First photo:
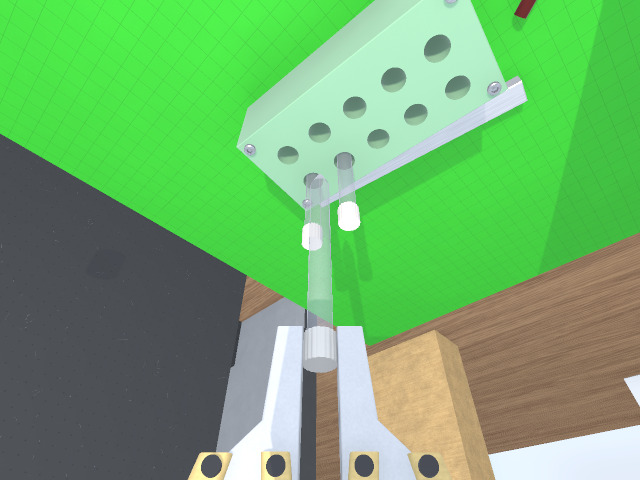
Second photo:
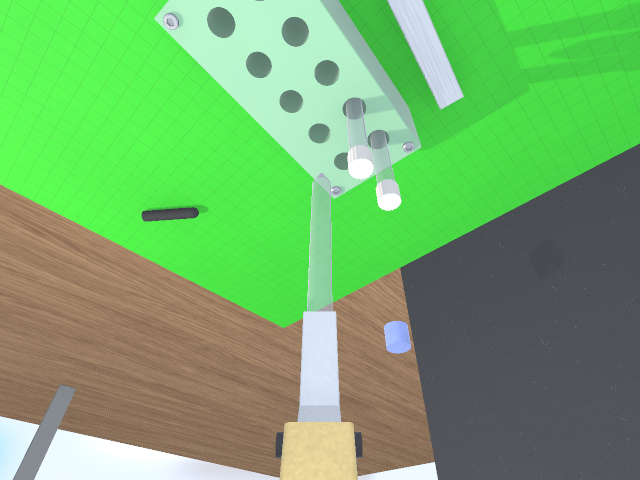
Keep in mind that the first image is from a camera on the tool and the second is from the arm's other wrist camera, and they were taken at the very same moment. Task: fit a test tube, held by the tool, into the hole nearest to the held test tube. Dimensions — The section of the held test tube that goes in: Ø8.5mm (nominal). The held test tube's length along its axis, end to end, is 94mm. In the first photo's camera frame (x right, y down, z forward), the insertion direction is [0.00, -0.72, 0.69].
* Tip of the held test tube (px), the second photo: (321, 174)
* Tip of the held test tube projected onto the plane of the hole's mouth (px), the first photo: (319, 135)
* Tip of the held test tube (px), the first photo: (319, 175)
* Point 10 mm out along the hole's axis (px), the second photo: (319, 143)
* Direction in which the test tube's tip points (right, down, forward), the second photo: [0.01, -0.73, 0.69]
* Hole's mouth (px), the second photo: (319, 133)
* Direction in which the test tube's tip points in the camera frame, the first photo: [0.00, -0.72, 0.70]

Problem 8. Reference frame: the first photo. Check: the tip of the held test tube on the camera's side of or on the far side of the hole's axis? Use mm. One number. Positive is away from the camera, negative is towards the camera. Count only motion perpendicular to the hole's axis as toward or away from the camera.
1
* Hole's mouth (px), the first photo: (319, 132)
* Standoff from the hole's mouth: 37 mm
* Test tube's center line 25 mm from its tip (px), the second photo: (321, 209)

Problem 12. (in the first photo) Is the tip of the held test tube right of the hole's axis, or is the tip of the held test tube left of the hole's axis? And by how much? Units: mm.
0 mm
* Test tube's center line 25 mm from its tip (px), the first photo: (319, 210)
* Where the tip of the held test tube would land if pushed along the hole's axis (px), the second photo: (322, 133)
